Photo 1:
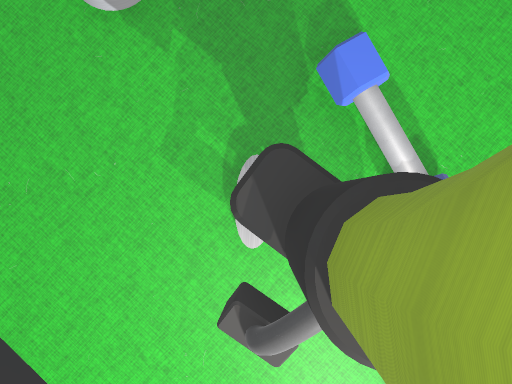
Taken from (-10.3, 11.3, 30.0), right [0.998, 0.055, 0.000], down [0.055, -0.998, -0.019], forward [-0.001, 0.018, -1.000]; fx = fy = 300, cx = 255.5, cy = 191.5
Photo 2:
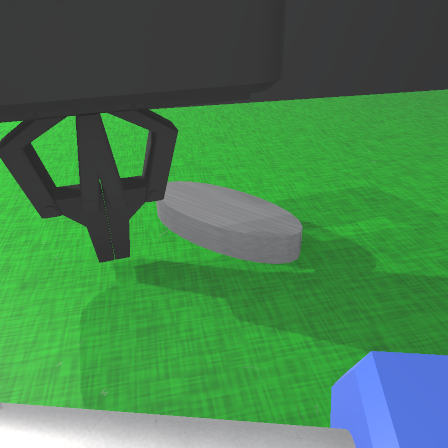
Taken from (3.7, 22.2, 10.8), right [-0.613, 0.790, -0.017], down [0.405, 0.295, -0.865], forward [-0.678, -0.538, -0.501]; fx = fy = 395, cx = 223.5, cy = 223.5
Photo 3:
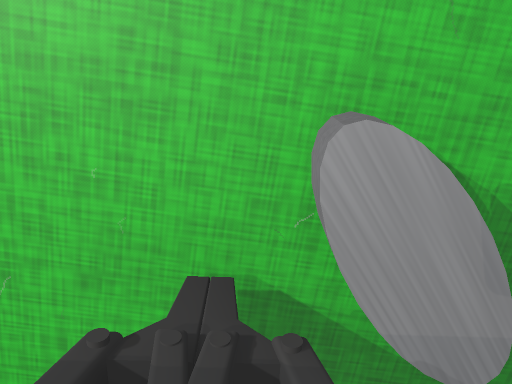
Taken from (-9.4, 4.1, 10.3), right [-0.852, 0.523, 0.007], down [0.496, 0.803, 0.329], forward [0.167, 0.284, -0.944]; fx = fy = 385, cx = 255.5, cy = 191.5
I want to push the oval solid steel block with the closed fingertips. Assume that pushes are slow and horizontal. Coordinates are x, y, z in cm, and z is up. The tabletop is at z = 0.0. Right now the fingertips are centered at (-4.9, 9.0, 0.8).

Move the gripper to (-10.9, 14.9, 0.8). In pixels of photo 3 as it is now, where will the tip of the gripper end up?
(481, 347)

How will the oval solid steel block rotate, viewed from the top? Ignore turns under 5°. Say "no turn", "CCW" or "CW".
CCW
